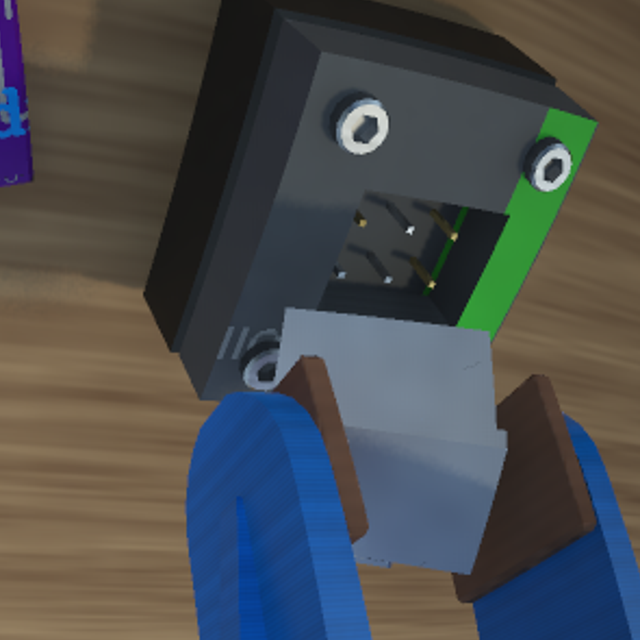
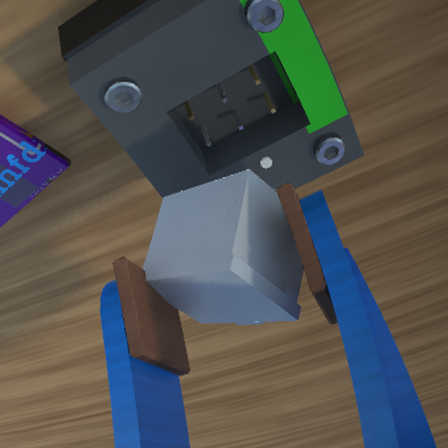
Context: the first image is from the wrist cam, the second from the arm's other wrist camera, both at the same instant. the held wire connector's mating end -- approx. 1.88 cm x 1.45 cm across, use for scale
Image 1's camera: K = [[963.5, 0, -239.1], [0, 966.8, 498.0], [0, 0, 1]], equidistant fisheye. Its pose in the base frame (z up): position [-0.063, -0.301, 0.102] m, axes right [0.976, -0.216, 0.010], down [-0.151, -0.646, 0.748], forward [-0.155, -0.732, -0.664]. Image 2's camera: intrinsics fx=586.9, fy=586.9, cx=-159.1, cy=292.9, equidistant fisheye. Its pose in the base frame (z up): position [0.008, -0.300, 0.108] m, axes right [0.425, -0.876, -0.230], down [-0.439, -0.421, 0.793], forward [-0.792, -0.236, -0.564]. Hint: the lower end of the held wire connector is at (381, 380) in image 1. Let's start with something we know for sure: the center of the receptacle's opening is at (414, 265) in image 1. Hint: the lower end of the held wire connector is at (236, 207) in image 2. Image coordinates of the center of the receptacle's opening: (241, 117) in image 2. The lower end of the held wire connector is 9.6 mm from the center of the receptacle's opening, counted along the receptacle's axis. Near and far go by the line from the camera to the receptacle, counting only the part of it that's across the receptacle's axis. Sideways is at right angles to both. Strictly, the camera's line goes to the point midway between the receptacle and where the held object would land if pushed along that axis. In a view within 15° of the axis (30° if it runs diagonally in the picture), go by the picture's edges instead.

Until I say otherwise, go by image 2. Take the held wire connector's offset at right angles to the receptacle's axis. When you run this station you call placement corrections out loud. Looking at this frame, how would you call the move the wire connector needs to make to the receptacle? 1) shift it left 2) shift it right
2
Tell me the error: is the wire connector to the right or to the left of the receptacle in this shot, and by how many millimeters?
To the left, 5.5 millimeters
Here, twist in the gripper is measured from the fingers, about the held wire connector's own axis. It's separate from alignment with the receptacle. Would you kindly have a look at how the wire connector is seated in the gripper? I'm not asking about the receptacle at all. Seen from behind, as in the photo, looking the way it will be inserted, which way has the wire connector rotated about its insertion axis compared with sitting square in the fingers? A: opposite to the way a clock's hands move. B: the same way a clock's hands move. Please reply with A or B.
A
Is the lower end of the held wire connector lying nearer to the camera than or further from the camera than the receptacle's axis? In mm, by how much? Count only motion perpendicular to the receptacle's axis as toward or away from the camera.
Further, 7.5 mm
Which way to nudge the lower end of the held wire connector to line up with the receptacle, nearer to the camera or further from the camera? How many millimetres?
Nearer, 7.5 mm
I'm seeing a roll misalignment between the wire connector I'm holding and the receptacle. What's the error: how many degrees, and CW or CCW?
20° CCW
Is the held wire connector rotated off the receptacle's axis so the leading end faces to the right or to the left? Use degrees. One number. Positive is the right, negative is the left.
+27
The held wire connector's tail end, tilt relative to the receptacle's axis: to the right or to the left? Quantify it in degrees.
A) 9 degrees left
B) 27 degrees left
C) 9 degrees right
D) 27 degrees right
B
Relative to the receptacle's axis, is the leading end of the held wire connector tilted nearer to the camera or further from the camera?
Nearer
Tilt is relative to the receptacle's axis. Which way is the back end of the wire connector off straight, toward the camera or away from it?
Away from the camera, by 11°.
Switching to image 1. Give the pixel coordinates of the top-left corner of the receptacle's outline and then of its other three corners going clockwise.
(364, 189), (510, 215), (453, 330), (312, 318)
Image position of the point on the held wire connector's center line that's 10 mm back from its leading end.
(376, 457)
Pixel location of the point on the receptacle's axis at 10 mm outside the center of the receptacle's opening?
(464, 332)
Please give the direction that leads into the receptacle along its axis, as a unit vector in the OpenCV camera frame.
[-0.01, -0.75, 0.66]
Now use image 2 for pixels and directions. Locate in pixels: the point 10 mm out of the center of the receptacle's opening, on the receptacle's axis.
(259, 161)
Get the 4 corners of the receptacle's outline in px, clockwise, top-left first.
(166, 112), (275, 50), (310, 124), (209, 175)
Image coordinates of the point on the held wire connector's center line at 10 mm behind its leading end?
(221, 269)
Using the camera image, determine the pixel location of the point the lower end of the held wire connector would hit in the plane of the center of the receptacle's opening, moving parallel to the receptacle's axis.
(223, 164)
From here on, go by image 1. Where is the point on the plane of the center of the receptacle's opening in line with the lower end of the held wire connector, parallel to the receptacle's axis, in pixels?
(339, 314)
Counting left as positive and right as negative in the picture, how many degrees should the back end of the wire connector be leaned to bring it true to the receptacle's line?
-22°
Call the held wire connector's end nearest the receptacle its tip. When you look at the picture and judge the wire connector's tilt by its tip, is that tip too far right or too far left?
The tip is too far right.
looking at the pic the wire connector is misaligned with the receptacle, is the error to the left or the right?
to the left
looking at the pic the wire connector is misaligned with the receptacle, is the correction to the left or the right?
to the right
